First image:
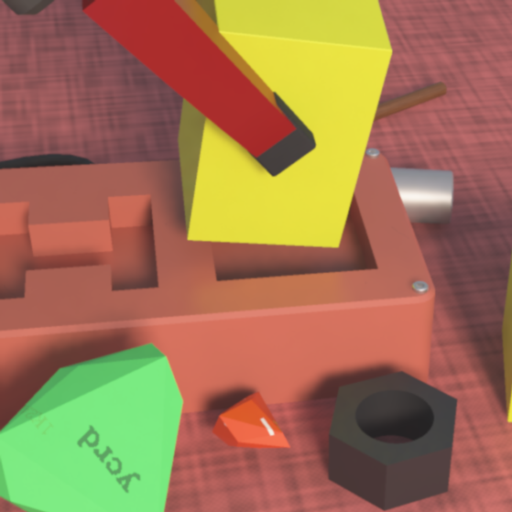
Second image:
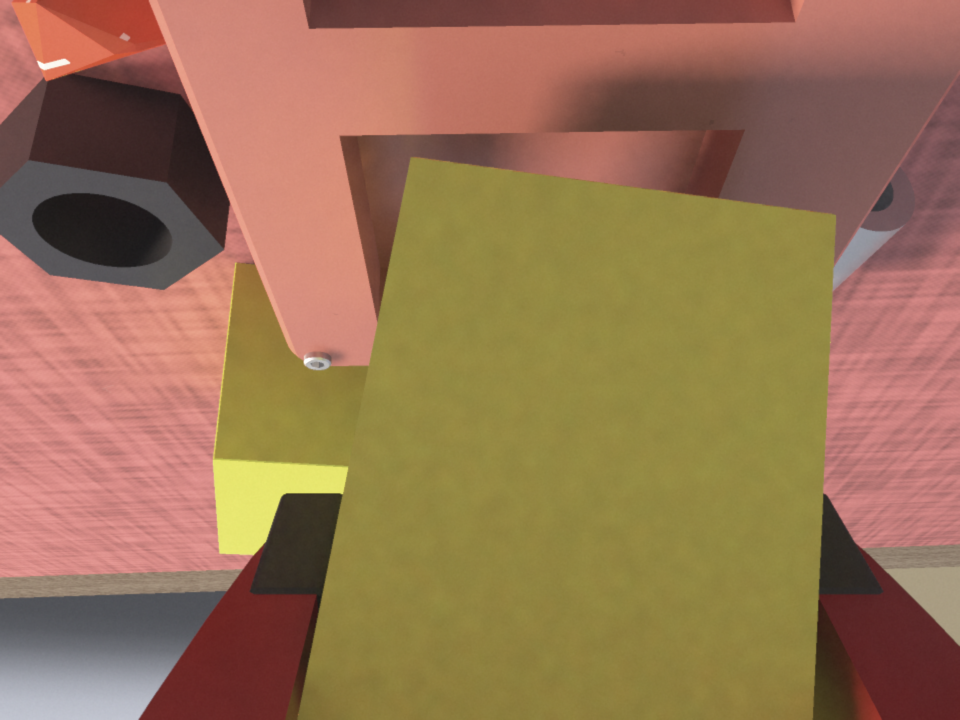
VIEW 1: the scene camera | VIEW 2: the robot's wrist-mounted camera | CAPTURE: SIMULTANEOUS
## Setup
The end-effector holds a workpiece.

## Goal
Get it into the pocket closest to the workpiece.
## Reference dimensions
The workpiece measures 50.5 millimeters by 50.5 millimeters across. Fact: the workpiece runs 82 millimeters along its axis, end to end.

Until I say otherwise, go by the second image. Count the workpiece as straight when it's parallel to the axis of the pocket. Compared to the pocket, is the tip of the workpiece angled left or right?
Right.
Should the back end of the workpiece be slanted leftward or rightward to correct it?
It should be slanted rightward.
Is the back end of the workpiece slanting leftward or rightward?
It slants leftward.
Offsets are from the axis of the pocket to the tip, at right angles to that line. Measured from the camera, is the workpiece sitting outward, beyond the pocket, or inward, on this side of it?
Inward
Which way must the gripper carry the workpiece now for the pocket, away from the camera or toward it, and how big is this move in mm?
Away from the camera, 8.6 mm.
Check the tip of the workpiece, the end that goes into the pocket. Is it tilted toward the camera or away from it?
Toward the camera
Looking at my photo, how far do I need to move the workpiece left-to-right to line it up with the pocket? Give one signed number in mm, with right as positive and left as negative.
-9.5 mm
